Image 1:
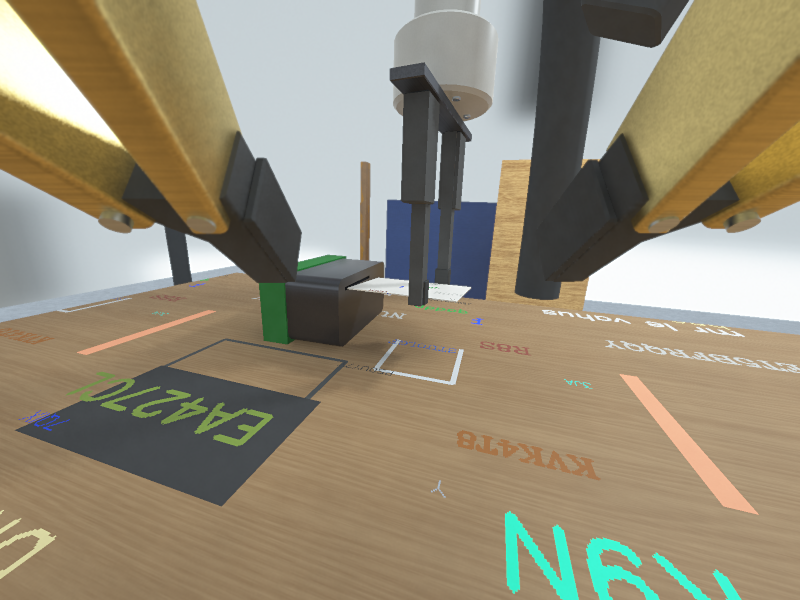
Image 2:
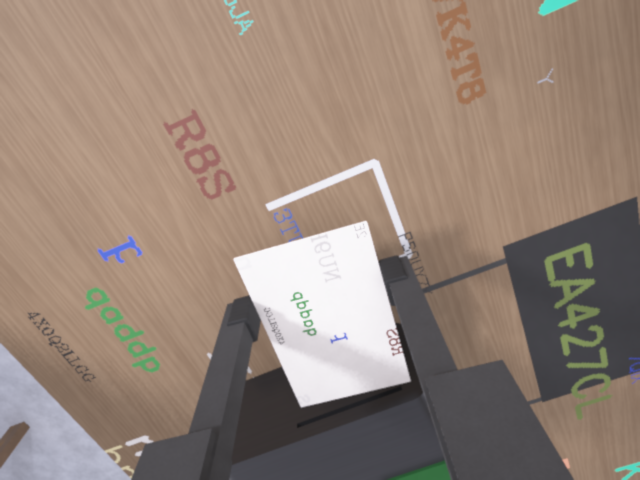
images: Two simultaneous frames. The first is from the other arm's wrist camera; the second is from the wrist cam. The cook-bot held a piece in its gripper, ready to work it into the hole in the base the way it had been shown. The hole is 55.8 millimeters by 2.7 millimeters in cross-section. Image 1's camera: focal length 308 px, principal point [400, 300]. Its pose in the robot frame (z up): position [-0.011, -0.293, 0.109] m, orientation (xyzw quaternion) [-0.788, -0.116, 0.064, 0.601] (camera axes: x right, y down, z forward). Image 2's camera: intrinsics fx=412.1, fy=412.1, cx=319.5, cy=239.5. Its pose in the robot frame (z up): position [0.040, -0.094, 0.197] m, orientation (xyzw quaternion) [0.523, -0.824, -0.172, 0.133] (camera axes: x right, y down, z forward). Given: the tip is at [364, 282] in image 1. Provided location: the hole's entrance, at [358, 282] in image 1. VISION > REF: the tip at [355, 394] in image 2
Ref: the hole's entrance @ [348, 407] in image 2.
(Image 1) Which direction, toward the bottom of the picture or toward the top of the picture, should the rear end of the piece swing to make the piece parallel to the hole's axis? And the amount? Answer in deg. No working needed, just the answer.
up, 1°
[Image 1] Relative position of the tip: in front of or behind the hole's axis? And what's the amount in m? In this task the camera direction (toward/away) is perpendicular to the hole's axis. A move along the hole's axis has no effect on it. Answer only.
in front, 0.0069 m
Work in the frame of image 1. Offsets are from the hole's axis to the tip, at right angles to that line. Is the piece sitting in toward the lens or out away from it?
in
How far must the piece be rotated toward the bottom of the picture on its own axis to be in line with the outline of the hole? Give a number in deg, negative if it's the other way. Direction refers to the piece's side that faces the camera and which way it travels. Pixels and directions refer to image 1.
1
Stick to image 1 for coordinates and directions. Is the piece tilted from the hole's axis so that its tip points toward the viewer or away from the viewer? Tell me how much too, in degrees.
away, 8°
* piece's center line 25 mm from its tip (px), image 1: [390, 285]
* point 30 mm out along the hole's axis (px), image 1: [391, 285]
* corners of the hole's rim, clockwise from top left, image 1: [345, 287], [369, 275], [369, 277], [345, 290]
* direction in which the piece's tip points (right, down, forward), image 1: [-0.92, -0.12, 0.37]
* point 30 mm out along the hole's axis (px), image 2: [323, 364]
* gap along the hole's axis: 0.0080 m
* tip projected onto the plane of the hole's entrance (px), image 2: [361, 405]
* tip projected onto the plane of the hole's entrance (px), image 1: [355, 281]
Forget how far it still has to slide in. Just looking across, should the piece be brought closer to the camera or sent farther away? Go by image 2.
farther away
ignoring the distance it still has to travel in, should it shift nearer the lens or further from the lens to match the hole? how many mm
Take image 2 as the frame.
further from the lens, 3.4 mm
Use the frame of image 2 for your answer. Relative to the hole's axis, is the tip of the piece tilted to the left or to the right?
left
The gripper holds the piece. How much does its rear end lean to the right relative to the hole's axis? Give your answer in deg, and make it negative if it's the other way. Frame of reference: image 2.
7
